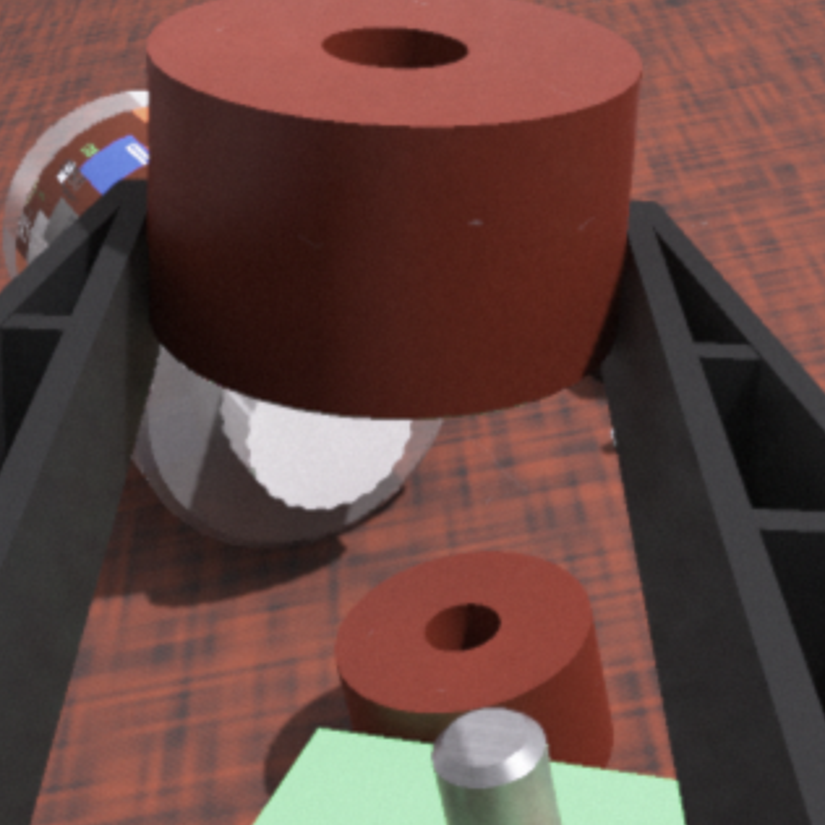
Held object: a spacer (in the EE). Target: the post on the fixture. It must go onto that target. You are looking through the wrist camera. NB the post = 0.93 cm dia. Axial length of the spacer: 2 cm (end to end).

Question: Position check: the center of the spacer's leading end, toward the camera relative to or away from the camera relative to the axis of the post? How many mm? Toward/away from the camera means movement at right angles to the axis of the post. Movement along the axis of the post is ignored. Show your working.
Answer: Bottom at (383, 314), post at (485, 736)
Gap along the axis ≈ 38.5 mm
Pushed straight on, it lands at (476, 740)
Its miss has a component of 1.1 px toward the camera
Scale that way ≈ 8.13 px/mm
Offset = 1.1 / 8.13 = 0.1 mm
Answer: 0.1 mm toward

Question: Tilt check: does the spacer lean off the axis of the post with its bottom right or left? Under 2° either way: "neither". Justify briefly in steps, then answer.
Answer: Bottom at (383, 314)
10 mm back along its center line: (389, 183)
If it were straight, that would be at (355, 187)
The difference has a component of 33.8 px right
At about 14.45 px/mm, that's 33.8 / 14.45 = 2.3 mm
Its back end leans asin(2.3 / 10) = 13° that way, so its bottom points left
Answer: Left

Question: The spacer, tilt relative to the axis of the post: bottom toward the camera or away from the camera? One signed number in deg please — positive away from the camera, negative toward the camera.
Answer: -1
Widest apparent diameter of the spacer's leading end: 468 px
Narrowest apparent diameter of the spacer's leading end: 193 px
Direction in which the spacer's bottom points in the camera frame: [-0.05, 0.93, 0.38]
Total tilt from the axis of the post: 14°
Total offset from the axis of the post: 0.7 mm
